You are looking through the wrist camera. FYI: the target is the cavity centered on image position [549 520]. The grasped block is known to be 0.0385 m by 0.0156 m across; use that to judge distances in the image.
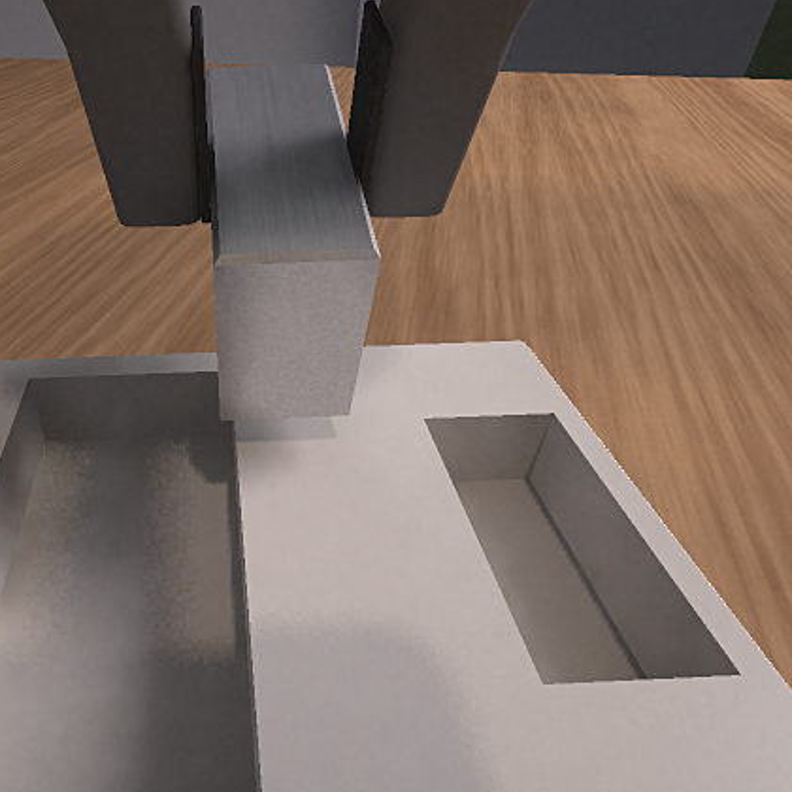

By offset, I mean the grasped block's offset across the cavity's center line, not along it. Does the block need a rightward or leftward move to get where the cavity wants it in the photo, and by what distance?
Rightward, 37.1 mm
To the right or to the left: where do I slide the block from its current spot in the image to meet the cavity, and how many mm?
To the right, 37.1 mm
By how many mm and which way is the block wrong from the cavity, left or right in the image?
37.1 mm left
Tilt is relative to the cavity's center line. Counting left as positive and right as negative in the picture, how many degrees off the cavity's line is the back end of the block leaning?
-4°
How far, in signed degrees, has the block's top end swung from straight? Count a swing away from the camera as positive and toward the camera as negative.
-14°
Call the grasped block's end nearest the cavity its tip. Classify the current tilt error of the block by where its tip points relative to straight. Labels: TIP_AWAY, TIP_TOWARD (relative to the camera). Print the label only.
TIP_AWAY
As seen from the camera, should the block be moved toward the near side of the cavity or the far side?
near
